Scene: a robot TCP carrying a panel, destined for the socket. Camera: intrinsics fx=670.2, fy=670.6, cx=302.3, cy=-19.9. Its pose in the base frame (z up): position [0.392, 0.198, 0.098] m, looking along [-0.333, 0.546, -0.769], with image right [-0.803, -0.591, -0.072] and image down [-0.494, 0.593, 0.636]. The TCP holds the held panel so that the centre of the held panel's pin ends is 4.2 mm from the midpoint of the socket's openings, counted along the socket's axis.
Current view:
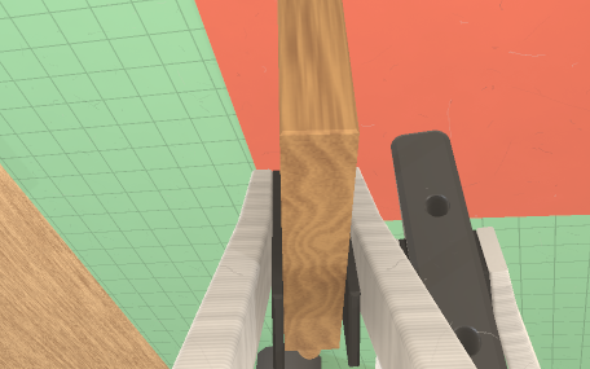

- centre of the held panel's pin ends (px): (306, 274)
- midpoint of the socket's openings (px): (450, 267)
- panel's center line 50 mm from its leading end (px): (308, 134)
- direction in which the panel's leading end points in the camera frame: [-0.01, 0.78, 0.63]
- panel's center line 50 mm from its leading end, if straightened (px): (258, 143)
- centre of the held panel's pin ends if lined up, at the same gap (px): (449, 258)
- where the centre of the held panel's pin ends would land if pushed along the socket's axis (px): (309, 283)
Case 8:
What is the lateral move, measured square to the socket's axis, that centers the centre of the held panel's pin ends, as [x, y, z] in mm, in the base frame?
[-22.2, -23.2, -3.1]
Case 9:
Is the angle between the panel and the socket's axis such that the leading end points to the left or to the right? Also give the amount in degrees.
left, 10°
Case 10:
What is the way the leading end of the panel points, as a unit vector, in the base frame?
[-0.59, 0.81, 0.01]
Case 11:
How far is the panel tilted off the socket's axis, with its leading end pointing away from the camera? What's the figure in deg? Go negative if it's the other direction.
0
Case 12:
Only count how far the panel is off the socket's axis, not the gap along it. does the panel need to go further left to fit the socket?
no
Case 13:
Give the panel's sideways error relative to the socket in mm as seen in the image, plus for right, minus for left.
-32.1 mm
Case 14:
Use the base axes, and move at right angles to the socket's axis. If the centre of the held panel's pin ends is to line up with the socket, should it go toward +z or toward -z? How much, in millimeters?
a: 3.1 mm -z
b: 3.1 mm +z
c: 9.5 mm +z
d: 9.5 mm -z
a
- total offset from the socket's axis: 32.3 mm
